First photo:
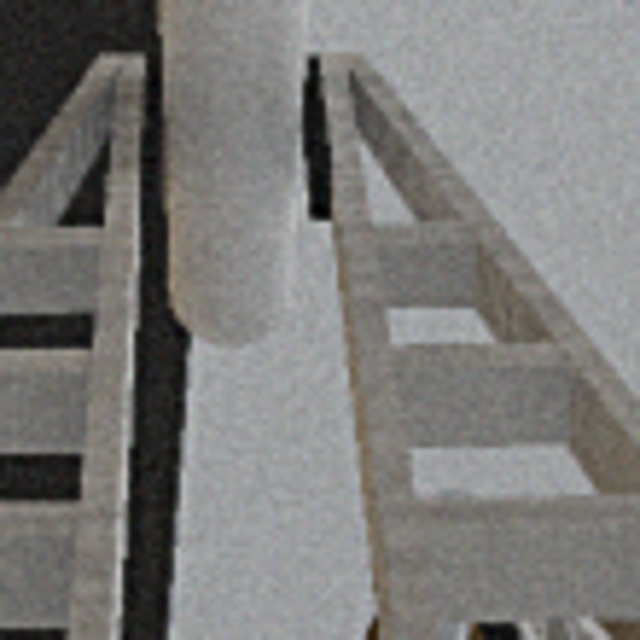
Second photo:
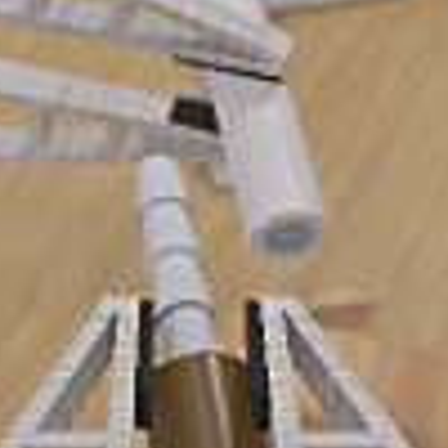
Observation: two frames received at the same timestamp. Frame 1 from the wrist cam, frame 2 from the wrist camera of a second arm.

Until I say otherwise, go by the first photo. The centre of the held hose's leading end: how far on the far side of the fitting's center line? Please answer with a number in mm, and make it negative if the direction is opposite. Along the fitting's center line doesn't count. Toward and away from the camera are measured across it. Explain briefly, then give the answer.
The first photo: leading end at (230, 290), fitting at (454, 518)
The second photo: leading end at (289, 238), fitting at (156, 170)
Let g be the gap along the axis, d the offset away from the first photo's camera, and s the offset to the right in the first photo
s ≈ -20.1 mm
In the first photo it looks 12.0 mm out along the axis: 0.41 g + 0.9 d + 0.15 s = 12.0
In the second photo it looks -11.6 mm out along the axis: 0.75 g - 0.01 d + 0.67 s = -11.6
Solving: g = 2.7 mm, d = 15.5 mm
Answer: 15.5
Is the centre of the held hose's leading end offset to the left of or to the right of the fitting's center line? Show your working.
Leading end at (230, 290), fitting at (454, 518)
Gap along the axis ≈ 2.7 mm
Pushed straight on, it lands at (230, 306)
Its miss has a component of 243.4 px to the left
Scale that way ≈ 12.11 px/mm
Offset = 243.4 / 12.11 = 20.1 mm
Answer: left
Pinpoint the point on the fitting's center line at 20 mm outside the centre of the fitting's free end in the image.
(480, 395)
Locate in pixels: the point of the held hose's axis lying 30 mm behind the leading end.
(233, 79)
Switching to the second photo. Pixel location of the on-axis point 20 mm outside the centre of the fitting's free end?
(134, 52)
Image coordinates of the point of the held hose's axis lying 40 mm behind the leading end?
(232, 30)
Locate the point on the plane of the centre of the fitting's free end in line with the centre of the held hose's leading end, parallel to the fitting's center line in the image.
(294, 255)
